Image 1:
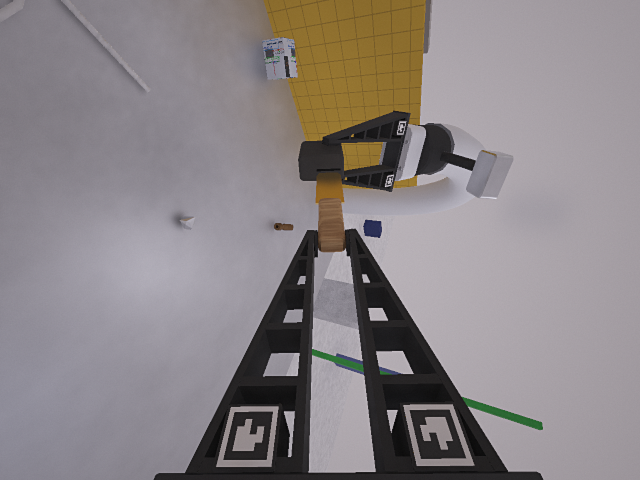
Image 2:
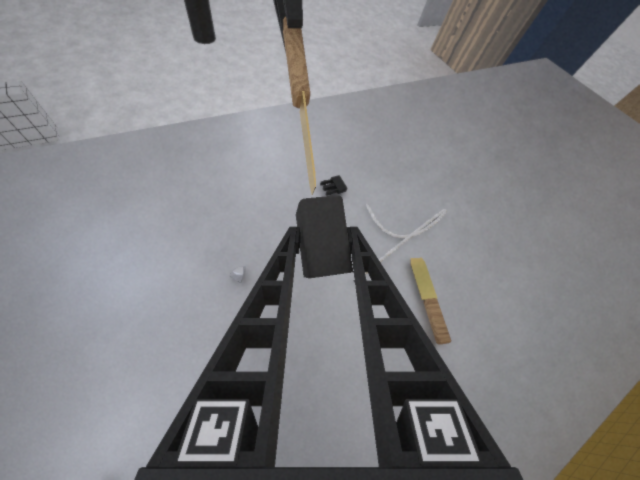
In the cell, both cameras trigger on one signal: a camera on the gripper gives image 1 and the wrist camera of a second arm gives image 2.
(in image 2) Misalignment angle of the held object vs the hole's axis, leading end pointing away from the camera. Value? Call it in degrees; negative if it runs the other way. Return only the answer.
0
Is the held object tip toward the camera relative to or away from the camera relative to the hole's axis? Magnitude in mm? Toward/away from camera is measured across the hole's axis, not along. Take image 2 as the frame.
0 mm
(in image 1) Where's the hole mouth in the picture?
(328, 169)
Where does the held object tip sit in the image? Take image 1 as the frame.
(328, 172)
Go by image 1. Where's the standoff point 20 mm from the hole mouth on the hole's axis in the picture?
(328, 178)
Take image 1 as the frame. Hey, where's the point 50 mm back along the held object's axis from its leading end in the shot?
(329, 196)
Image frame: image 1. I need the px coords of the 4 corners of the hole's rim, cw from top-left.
(316, 169), (340, 168), (340, 170), (316, 171)
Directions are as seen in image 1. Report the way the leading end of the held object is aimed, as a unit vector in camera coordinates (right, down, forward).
[0.01, -0.59, 0.81]
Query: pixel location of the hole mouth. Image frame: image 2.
(315, 202)
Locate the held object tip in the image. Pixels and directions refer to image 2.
(313, 191)
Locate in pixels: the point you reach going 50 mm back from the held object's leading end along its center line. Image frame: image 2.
(303, 118)
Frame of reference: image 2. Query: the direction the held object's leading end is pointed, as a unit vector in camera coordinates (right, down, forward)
[0.13, 0.99, -0.09]
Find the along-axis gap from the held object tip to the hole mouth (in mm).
8 mm
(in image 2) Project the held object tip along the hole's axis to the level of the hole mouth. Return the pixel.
(315, 202)
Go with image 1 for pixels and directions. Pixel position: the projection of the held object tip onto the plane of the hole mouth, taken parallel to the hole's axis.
(328, 169)
